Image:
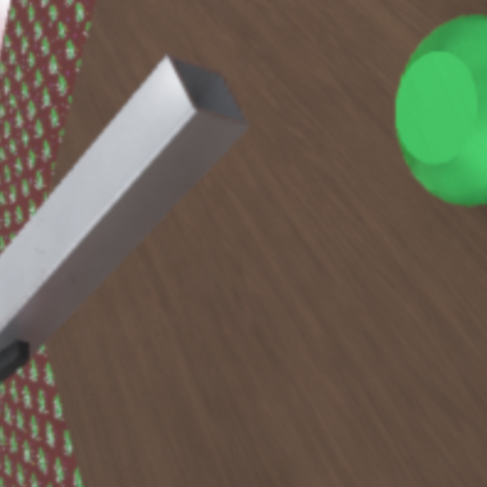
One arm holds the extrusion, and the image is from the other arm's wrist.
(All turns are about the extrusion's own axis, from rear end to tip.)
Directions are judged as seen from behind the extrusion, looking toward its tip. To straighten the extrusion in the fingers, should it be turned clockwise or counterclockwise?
Counterclockwise
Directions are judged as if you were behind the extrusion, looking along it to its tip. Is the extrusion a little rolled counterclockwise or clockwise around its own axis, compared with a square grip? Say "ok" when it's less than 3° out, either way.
Clockwise
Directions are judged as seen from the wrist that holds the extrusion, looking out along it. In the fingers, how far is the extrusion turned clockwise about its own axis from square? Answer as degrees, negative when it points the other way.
+8
